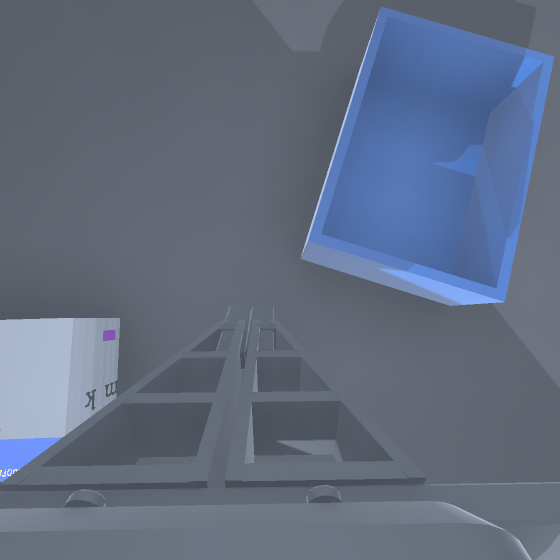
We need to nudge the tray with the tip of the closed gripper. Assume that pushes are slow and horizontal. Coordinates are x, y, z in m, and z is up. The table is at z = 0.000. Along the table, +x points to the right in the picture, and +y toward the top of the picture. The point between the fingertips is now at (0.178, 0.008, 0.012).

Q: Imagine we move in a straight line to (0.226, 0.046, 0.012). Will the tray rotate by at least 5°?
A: No

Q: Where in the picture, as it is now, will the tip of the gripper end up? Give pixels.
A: (360, 228)

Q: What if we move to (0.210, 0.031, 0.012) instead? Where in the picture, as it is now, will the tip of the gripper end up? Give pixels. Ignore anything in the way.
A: (324, 260)

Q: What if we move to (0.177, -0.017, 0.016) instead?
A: (249, 376)
